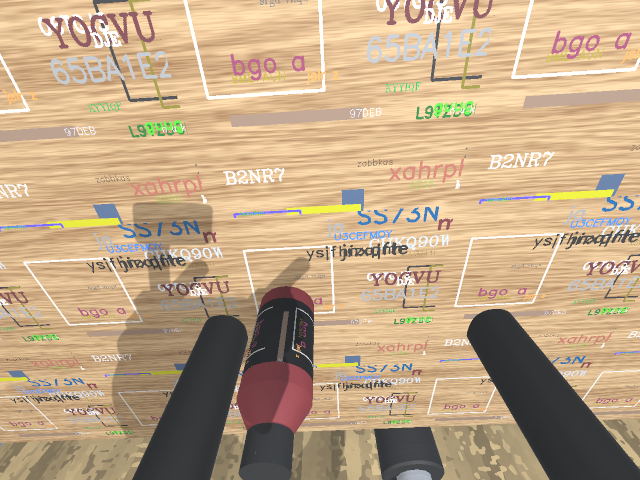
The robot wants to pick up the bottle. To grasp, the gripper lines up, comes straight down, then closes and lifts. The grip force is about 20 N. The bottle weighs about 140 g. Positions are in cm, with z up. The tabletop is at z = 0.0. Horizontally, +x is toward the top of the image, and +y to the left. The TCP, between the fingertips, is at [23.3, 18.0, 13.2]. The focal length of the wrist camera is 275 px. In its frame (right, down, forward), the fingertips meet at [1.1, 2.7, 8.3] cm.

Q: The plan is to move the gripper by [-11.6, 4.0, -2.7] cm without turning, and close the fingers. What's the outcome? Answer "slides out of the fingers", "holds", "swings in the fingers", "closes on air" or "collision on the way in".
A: holds
